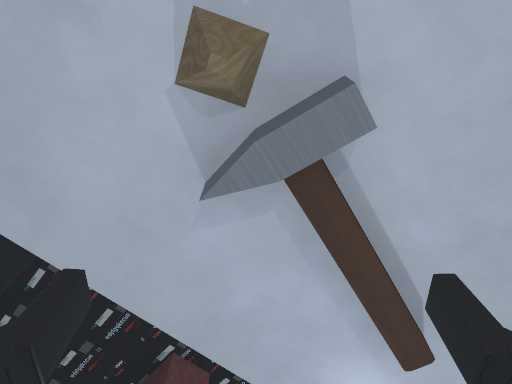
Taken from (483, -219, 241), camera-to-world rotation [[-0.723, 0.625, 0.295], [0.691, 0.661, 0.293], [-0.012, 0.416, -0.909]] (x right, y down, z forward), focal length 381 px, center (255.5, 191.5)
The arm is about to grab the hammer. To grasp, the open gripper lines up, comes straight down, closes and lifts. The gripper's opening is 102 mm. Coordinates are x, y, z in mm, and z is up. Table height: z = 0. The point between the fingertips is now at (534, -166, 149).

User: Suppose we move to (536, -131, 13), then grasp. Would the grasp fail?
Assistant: Yes.

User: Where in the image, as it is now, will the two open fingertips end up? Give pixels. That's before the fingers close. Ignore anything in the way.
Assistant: (215, 186) and (372, 188)

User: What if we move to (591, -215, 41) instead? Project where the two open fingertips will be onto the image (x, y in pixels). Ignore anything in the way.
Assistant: (36, 169) and (216, 171)

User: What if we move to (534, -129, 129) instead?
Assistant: (191, 311) and (462, 314)
